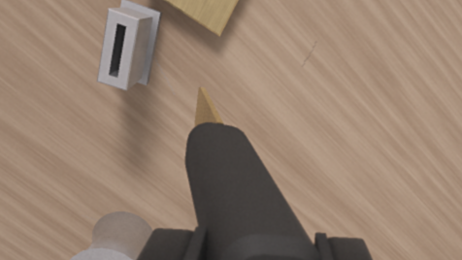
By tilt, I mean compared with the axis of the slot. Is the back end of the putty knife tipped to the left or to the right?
right
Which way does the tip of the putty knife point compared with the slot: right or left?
Left
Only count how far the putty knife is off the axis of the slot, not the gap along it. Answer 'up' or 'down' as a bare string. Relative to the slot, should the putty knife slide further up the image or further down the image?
up
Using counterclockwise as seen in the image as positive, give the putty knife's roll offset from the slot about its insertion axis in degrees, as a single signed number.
6
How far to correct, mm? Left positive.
22.2 mm
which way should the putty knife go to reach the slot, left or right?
left
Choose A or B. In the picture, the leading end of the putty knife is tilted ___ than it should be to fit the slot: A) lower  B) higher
B
